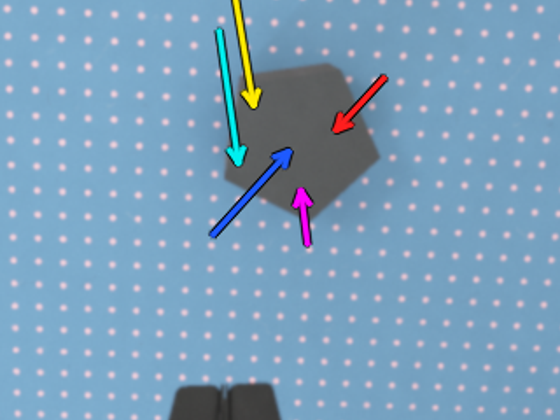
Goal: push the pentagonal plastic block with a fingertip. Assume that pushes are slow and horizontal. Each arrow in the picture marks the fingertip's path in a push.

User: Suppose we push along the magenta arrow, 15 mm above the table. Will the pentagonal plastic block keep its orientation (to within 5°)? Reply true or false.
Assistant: true
